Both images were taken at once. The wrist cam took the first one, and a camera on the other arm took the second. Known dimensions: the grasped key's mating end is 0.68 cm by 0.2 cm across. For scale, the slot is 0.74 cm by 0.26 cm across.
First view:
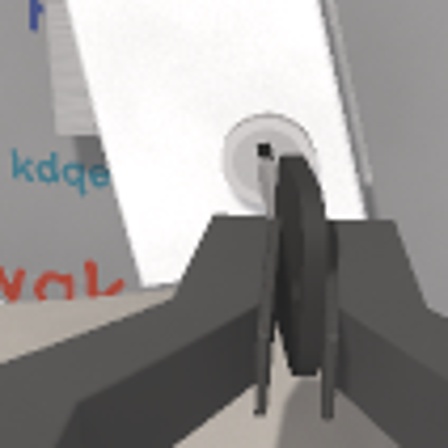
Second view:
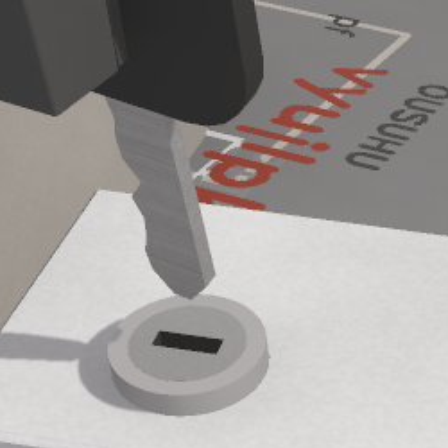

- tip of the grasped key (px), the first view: [264, 171]
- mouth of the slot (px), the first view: [267, 162]
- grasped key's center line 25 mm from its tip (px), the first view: [282, 222]
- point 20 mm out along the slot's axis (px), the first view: [261, 203]
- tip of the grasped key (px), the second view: [187, 290]
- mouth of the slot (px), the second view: [187, 342]
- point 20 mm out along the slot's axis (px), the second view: [163, 189]
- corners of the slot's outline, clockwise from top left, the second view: [159, 330], [224, 339], [216, 354], [151, 345]
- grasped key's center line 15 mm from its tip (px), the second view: [160, 187]
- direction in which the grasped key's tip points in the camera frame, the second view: [-0.01, 0.59, 0.80]
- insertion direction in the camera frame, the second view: [-0.04, 0.72, 0.69]
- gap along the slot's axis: 7.4 mm
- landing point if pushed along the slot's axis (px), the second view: [196, 343]
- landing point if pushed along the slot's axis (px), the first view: [266, 157]

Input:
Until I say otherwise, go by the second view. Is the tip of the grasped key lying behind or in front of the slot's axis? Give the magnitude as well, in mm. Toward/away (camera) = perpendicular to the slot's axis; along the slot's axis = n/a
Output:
0.4 mm in front

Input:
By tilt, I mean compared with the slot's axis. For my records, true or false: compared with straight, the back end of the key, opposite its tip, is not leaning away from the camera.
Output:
True

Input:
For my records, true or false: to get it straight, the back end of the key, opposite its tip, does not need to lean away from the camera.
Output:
False

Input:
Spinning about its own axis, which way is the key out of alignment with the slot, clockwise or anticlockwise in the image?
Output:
It's out clockwise.

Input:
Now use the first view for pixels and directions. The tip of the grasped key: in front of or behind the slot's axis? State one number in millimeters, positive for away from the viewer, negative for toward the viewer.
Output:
-0.9

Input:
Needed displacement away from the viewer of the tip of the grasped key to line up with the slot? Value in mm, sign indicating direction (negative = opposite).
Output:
0.9
